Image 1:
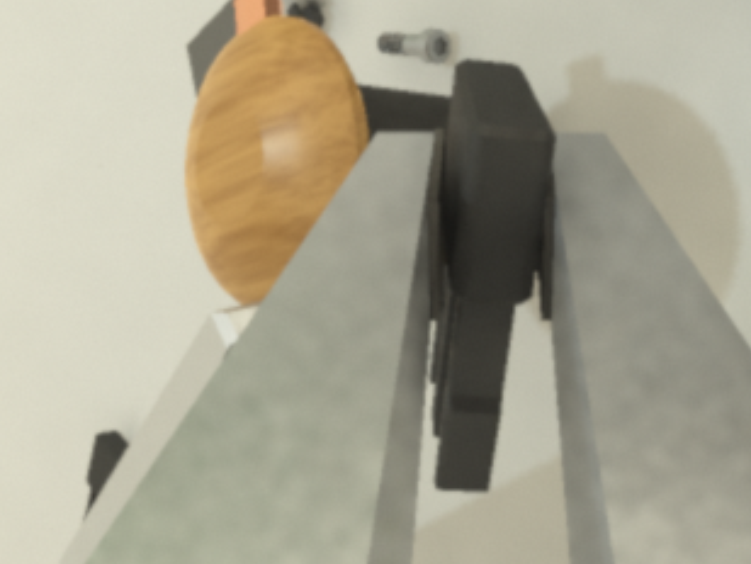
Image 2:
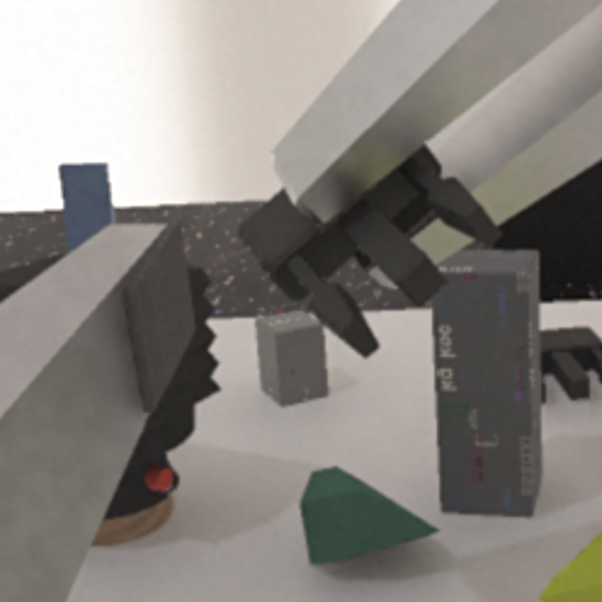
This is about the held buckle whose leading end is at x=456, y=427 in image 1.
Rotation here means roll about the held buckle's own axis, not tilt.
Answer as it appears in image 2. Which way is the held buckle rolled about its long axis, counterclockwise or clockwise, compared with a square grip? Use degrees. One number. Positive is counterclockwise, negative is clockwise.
-5
